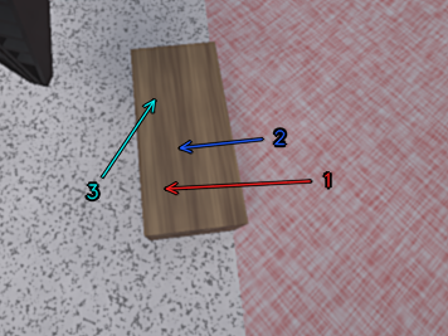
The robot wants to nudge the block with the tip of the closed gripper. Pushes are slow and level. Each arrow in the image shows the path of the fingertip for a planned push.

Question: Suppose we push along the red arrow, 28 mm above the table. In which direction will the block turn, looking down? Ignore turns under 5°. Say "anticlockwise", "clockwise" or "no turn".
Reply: clockwise
